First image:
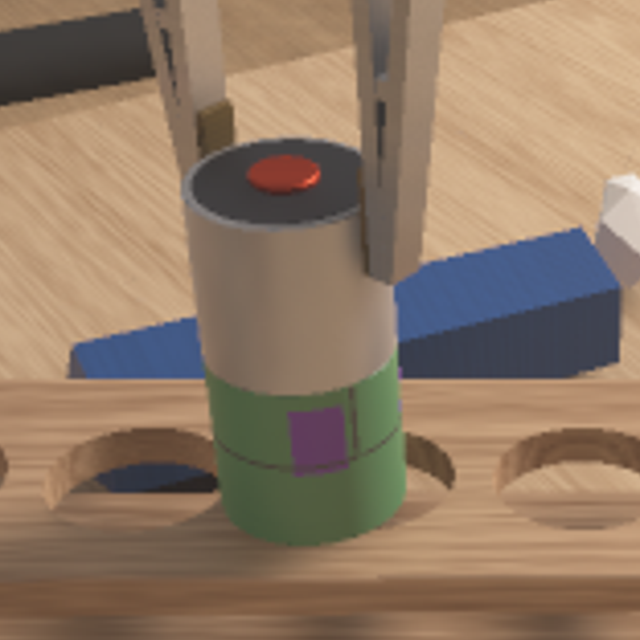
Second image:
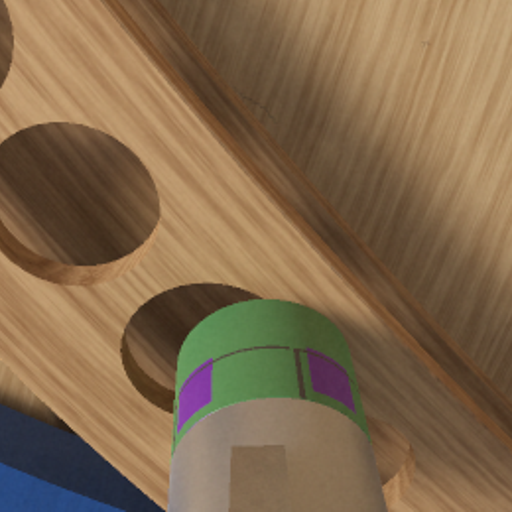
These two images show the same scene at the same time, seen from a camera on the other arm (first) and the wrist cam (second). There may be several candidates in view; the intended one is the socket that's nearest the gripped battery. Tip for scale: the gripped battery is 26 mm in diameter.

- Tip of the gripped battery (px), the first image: [314, 492]
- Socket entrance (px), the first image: [363, 477]
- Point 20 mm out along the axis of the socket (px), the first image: [355, 360]
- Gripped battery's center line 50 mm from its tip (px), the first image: [284, 179]
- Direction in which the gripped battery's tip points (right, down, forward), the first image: [-0.04, 0.82, 0.58]
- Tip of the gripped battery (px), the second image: [264, 368]
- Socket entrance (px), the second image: [208, 355]
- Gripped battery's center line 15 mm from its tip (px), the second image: [269, 427]
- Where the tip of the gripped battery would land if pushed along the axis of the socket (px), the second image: [264, 363]
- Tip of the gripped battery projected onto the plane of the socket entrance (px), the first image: [315, 499]
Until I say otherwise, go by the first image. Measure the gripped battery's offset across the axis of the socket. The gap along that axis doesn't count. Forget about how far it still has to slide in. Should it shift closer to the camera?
No
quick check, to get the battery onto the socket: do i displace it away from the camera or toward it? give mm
away from the camera, 4.7 mm
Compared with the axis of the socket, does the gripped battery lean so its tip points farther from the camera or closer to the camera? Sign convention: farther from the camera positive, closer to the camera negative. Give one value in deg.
1
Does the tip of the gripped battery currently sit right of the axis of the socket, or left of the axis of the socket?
Left
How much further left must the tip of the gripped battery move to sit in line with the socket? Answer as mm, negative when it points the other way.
-7.0
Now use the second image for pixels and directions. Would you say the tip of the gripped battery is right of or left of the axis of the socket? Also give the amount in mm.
Right, 8.3 mm
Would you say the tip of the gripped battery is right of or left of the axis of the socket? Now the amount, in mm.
Right, 8.3 mm
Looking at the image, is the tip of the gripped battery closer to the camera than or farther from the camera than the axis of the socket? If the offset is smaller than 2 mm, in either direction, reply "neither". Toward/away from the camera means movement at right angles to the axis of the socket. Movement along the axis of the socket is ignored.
neither
